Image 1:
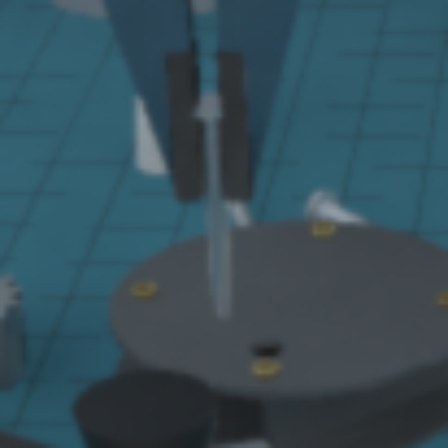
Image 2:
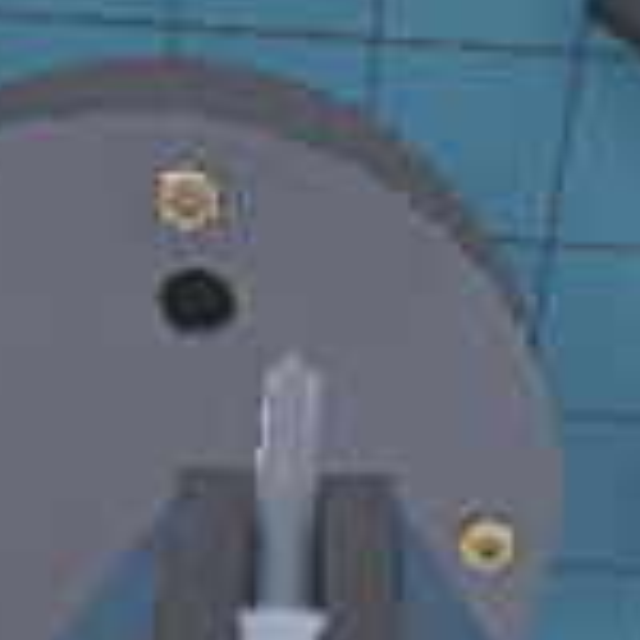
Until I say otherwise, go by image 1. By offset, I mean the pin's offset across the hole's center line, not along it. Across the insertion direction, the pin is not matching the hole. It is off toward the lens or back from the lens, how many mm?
Back from the lens, 3.5 mm.

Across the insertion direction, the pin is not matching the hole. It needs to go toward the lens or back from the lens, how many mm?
Toward the lens, 3.5 mm.

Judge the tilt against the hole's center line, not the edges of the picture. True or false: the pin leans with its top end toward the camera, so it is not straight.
True

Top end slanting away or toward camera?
toward

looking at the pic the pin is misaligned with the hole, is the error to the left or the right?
to the left

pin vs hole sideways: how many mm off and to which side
9.5 mm, left
